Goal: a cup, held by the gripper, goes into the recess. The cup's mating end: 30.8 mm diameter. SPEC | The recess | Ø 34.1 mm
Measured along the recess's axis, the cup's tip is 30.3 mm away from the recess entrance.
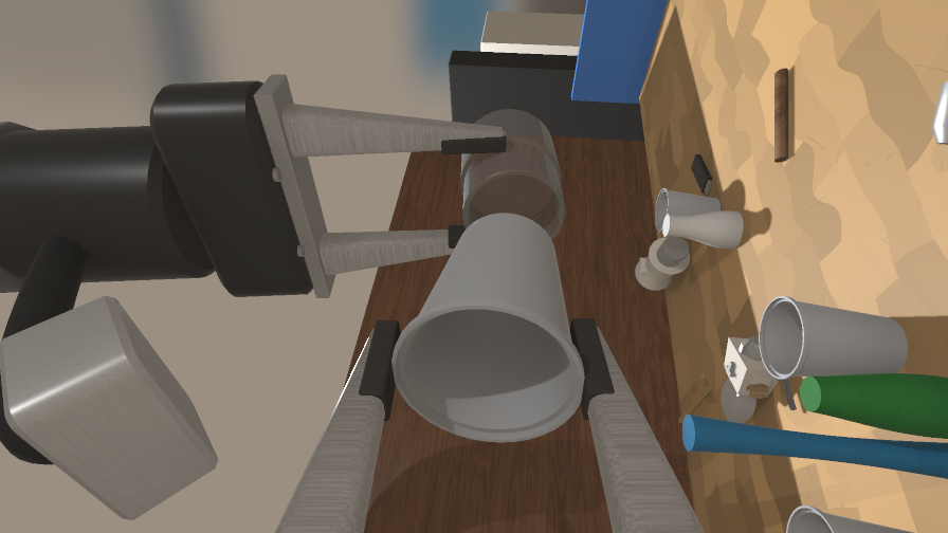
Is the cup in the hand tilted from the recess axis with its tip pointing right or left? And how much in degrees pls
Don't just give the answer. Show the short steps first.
Tip at [505, 256]
50 mm back along its center line: [486, 374]
If it were straight, that would be at [515, 389]
The difference has a component of 26.5 px left
At about 4.32 px/mm, that's 26.5 / 4.32 = 6.1 mm
Its tail end leans asin(6.1 / 50) = 7° that way, so its tip points right
Answer: right, 7°
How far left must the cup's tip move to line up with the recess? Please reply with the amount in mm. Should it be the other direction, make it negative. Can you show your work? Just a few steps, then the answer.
Tip at [505, 256], recess at [513, 216]
Gap along the axis ≈ 30.3 mm
Pushed straight in, it lands at [502, 204]
Its miss has a component of 10.5 px left
Scale that way ≈ 2.76 px/mm
Offset = 10.5 / 2.76 = 3.8 mm
Answer: -3.8
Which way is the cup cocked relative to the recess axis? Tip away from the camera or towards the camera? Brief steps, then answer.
If it were straight, the cup would be seen about 38° from end-on
It's seen about 33° from end-on
Its tail end leans 38 - 33 = 5° towards the camera, so its tip points away from the camera
Answer: away
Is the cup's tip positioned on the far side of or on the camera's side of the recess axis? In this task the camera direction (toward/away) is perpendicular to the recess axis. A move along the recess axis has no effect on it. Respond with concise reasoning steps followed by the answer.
Tip at [505, 256], recess at [513, 216]
Gap along the axis ≈ 30.3 mm
Pushed straight in, it lands at [502, 204]
Its miss has a component of 12.6 px towards the camera
Scale that way ≈ 2.32 px/mm
Offset = 12.6 / 2.32 = 5.4 mm
Answer: camera's side
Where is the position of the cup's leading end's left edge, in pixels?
[457, 257]
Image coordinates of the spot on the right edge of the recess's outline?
[560, 211]
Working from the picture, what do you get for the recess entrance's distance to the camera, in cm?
18.1 cm
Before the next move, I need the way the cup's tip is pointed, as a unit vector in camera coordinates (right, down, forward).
[0.15, -0.56, 0.81]
